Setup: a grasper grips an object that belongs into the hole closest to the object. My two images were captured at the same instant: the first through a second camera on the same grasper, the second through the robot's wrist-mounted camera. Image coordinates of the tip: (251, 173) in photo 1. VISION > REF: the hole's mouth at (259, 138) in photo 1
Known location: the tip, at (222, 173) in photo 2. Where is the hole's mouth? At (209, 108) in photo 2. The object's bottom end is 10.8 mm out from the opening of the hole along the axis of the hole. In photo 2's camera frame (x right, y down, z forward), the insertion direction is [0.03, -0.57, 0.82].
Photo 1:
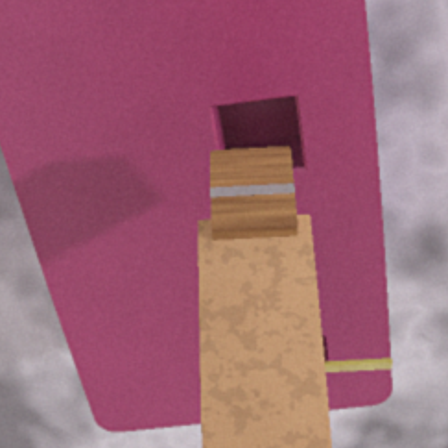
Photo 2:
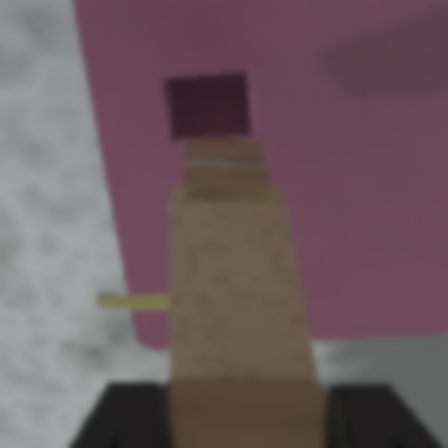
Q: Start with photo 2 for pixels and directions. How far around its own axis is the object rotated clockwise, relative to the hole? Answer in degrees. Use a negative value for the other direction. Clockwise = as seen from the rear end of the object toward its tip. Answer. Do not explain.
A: +6
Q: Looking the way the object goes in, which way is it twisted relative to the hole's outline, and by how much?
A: Clockwise, 6°
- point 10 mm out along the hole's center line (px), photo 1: (260, 178)
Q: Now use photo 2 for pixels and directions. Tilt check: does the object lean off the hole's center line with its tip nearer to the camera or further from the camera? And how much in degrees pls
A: further, 17 deg
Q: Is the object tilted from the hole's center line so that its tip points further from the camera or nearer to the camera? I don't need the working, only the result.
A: further
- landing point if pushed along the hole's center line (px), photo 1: (249, 130)
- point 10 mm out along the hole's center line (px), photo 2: (213, 162)
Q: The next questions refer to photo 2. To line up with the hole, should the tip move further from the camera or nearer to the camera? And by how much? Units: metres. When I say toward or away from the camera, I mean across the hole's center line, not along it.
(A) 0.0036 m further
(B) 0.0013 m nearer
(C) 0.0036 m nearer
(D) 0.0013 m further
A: B
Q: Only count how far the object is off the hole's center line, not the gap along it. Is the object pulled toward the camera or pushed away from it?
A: pushed
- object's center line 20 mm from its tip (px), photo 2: (230, 263)
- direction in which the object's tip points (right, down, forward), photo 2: [0.06, -0.30, 0.95]
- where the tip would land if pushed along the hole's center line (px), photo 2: (218, 115)
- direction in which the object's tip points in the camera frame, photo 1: [-0.03, -0.86, 0.51]
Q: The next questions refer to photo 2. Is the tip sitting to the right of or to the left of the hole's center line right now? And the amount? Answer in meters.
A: right, 0.0011 m
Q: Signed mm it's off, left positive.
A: -1.1 mm
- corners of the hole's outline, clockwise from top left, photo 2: (164, 80), (248, 73), (252, 135), (172, 141)
